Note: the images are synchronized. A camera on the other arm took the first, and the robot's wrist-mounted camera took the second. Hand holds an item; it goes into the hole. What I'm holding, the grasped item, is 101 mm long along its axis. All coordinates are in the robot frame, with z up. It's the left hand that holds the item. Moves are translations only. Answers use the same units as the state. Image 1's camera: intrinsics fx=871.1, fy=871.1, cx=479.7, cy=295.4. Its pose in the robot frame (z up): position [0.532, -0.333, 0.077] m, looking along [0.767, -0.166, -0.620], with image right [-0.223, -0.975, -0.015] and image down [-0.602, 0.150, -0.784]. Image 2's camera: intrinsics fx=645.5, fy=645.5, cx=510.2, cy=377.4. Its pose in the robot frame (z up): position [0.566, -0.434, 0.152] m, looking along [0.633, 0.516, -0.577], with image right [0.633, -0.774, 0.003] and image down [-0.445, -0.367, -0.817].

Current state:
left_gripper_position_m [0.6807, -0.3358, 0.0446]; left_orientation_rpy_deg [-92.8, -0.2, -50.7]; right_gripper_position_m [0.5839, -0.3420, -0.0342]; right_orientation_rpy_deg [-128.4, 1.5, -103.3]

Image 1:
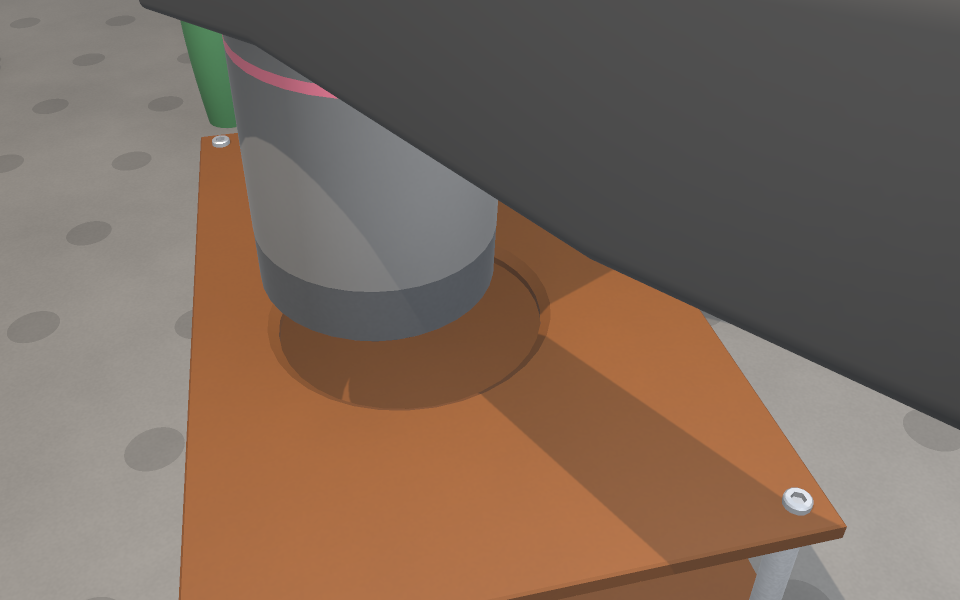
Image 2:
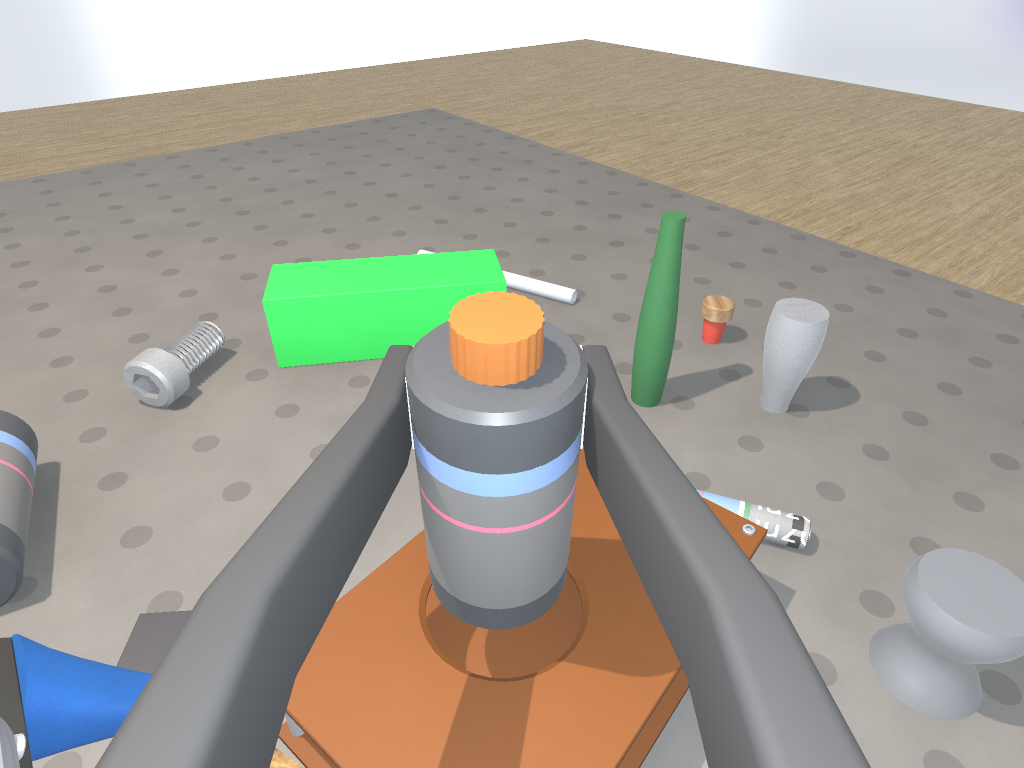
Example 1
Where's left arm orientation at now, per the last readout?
[-92.8, -0.2, -50.7]
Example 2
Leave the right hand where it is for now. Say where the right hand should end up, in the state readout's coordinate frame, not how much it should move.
[0.5839, -0.3420, -0.0342]
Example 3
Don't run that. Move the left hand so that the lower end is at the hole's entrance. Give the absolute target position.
[0.6773, -0.3409, 0.0362]
